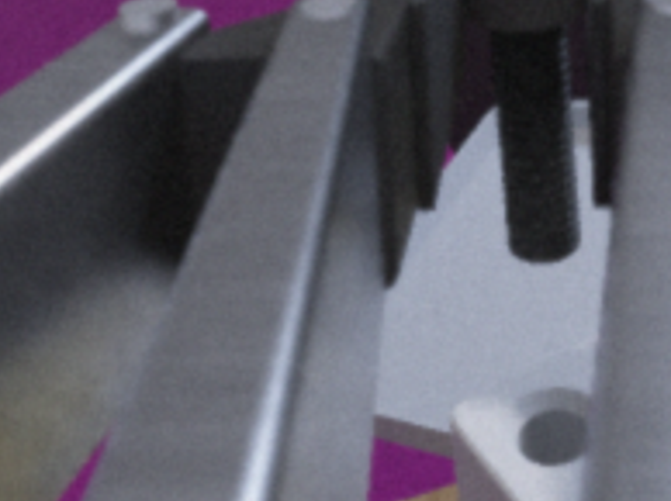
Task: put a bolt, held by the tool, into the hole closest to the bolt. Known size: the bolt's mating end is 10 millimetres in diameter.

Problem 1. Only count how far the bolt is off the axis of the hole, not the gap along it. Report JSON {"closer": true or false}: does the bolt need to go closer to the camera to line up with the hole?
{"closer": true}
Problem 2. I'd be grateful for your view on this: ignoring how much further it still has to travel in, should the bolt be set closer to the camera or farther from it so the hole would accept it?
closer
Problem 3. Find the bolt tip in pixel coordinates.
[544, 243]
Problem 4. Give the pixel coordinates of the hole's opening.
[553, 425]
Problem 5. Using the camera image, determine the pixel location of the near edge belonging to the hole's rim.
[555, 454]
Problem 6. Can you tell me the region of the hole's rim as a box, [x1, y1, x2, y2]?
[515, 397, 591, 454]
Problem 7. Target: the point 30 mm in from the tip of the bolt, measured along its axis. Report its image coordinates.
[528, 34]
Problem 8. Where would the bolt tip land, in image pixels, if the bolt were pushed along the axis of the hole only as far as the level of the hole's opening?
[557, 402]
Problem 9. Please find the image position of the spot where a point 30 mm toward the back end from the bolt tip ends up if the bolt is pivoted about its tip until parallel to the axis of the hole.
[528, 34]
